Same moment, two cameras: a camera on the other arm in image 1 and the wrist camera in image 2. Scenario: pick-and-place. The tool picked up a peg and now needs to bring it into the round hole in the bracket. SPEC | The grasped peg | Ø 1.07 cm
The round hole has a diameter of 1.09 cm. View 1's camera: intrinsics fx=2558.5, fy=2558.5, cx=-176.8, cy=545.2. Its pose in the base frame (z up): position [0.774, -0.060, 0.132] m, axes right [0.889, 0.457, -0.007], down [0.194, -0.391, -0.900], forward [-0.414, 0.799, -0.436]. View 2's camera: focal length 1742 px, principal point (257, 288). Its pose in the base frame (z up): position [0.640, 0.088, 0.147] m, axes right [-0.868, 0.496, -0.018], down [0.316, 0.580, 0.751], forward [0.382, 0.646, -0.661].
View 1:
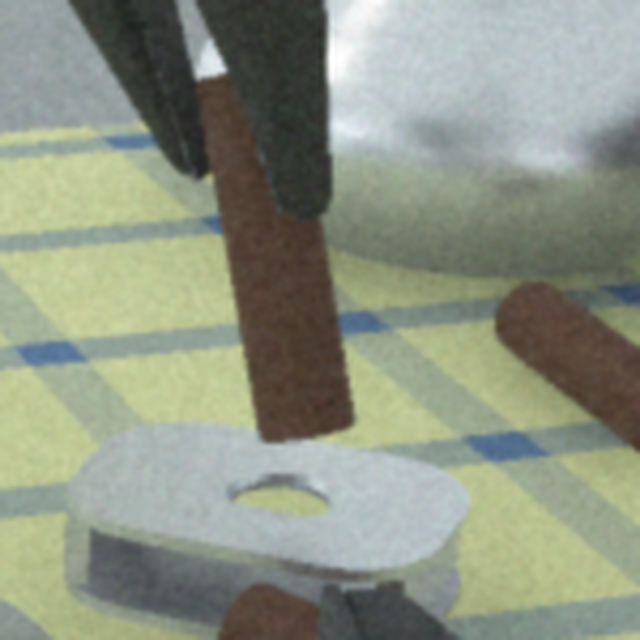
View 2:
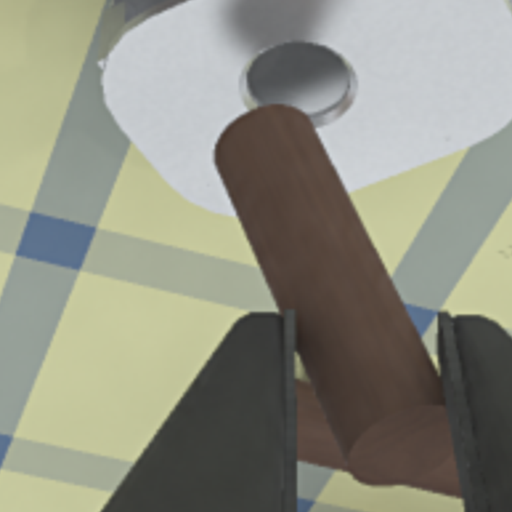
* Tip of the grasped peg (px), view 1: (307, 431)
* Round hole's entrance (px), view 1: (282, 495)
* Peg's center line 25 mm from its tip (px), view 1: (268, 206)
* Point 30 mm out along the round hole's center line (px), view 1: (302, 241)
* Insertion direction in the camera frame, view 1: [0.01, 0.90, 0.44]
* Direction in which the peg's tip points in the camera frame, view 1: [0.20, 0.96, 0.18]
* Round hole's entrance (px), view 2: (298, 86)
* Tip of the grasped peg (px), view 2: (264, 145)
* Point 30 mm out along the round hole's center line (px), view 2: (297, 305)
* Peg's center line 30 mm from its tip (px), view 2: (366, 363)
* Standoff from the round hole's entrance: 9.1 mm
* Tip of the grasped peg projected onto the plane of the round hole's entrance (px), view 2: (265, 84)
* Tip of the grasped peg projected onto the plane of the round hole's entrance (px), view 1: (301, 506)
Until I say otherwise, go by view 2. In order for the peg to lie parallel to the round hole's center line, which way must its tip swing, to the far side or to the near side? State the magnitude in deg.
Near side, 1°
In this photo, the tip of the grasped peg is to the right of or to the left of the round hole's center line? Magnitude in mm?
Left, 3.4 mm
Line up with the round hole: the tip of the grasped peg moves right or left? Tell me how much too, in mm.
Right, 3.4 mm
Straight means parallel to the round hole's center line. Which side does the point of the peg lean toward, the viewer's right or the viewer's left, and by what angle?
The viewer's left, 19°
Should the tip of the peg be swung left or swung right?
It should be swung right.
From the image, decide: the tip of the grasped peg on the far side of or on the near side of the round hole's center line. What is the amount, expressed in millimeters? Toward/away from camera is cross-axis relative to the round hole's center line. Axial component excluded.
Near side, 0.3 mm
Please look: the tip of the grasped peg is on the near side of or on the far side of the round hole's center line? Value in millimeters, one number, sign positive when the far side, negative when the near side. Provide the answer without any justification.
-0.3
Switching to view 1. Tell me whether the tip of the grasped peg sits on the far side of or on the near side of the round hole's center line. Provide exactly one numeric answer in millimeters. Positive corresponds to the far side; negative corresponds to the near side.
-2.6
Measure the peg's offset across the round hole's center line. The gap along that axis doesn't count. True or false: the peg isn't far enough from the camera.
True
